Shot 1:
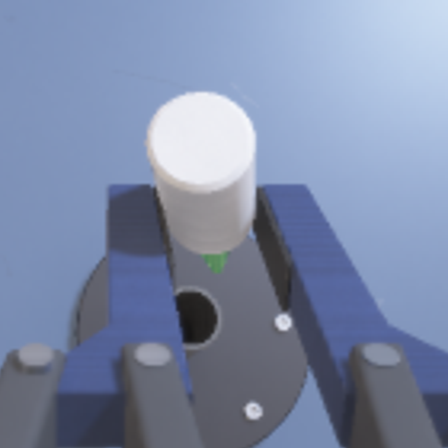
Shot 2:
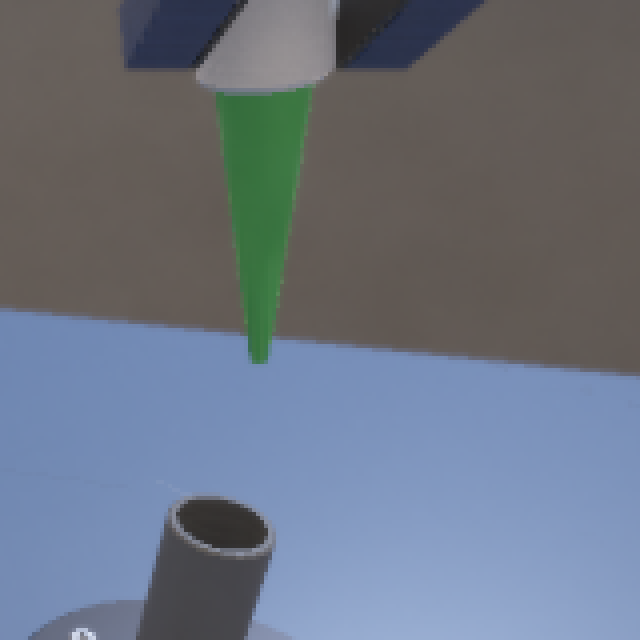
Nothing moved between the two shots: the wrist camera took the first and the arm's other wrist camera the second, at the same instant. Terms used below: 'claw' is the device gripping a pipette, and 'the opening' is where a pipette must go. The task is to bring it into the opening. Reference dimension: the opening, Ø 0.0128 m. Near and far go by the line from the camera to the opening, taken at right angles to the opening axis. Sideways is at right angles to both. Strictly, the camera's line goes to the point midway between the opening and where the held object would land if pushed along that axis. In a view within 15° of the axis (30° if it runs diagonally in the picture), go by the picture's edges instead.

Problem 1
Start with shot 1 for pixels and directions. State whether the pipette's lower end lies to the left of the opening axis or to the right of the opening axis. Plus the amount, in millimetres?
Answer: 2.9 mm right
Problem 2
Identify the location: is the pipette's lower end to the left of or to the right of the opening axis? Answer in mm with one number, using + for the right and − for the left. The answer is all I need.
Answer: +2.9
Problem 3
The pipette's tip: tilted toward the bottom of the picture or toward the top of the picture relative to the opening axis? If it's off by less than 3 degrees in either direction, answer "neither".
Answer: Down
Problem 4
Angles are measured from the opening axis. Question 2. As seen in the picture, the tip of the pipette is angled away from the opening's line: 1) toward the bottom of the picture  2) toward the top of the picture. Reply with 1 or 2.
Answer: 1
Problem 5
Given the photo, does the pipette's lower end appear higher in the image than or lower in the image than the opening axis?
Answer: Higher
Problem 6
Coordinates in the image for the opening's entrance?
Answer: [191, 317]
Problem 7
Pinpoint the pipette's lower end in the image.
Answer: [216, 268]
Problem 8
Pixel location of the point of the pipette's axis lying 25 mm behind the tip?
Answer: [212, 236]
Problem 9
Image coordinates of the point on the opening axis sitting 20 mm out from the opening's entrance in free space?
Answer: [203, 306]
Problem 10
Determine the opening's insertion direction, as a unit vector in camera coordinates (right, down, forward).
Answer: [-0.01, 0.37, 0.93]
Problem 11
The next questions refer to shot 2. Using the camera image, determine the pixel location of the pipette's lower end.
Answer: [259, 360]
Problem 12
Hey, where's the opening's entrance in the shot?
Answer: [221, 523]
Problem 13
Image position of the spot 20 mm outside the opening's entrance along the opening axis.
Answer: [254, 408]
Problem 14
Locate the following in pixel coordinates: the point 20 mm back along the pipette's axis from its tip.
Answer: [261, 228]
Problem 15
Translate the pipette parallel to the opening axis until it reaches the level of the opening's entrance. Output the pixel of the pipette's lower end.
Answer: [222, 491]
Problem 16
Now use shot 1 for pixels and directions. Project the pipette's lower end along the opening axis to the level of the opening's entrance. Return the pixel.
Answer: [201, 283]
